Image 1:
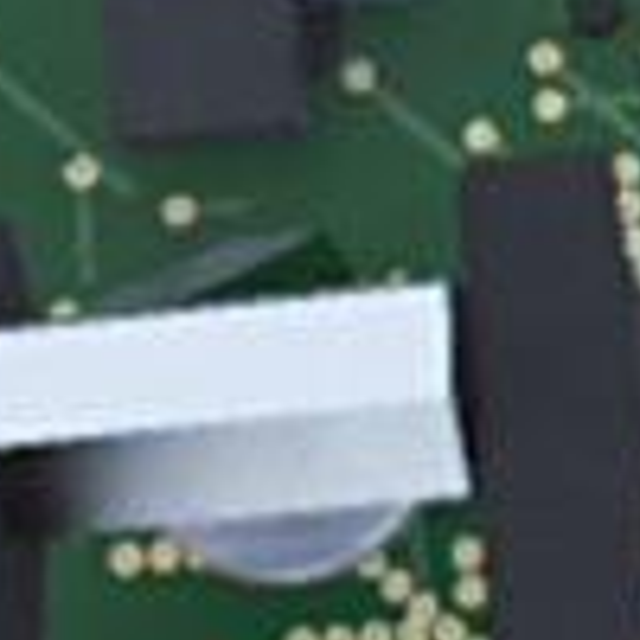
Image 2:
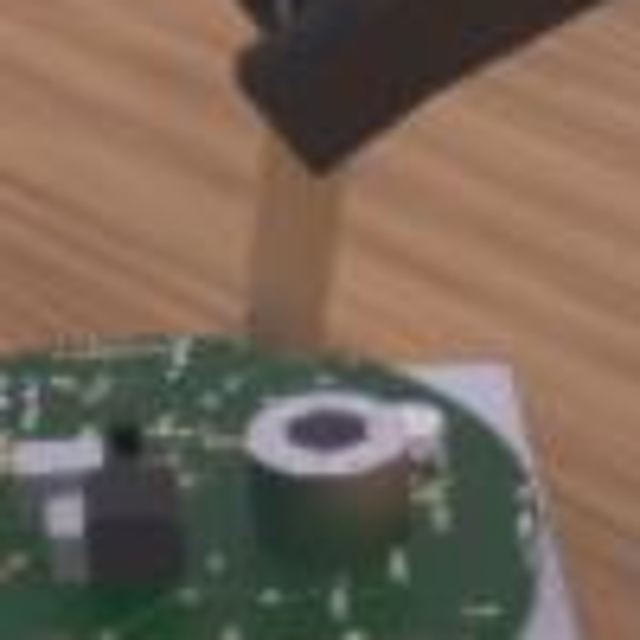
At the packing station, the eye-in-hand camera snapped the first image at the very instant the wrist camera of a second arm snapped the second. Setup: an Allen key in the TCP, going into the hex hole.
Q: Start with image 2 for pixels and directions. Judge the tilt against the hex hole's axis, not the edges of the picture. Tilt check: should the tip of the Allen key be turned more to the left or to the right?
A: right

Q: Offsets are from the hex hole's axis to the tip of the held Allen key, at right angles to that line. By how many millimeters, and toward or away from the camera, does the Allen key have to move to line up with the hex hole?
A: 1.9 mm toward the camera.

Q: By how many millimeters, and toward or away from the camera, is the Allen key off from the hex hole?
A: 1.9 mm away from the camera.

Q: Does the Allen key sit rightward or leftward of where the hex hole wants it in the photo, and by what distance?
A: Leftward, 4.6 mm

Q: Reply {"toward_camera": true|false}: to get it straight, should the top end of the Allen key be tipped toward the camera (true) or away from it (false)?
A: {"toward_camera": false}

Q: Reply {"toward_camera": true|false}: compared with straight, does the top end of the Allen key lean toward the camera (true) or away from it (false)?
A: {"toward_camera": true}
